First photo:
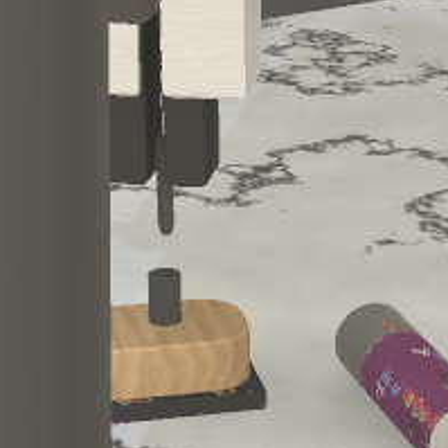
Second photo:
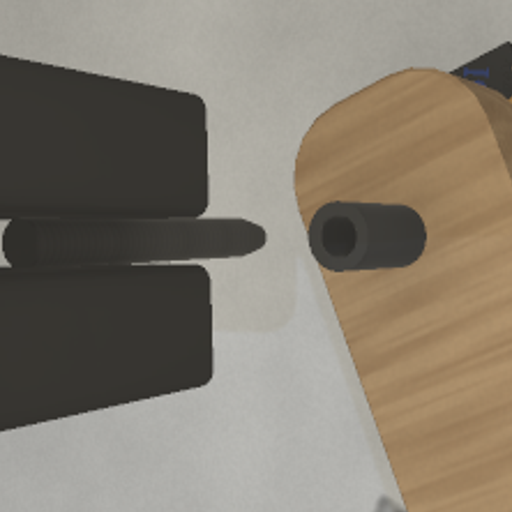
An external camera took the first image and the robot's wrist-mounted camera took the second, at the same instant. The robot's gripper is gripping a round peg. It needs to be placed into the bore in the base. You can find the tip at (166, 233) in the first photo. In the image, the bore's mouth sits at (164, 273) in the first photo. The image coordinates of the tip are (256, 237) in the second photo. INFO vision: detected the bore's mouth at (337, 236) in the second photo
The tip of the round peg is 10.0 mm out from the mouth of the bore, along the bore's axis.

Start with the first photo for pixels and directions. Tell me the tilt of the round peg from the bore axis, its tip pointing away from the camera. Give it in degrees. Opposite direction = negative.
-2.4
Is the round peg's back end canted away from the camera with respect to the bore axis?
Yes
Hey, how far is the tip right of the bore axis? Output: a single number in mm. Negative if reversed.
1
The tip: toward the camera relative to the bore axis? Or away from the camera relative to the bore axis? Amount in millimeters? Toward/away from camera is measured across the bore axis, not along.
Away, 3 mm
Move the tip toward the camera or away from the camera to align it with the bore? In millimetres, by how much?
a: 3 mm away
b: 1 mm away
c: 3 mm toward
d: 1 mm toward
c
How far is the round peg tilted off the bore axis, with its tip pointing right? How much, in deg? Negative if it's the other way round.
0.5
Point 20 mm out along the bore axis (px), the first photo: (162, 201)
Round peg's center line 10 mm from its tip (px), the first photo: (165, 197)
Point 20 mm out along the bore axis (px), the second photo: (212, 237)
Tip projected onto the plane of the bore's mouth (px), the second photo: (314, 236)
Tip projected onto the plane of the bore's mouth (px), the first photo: (167, 269)
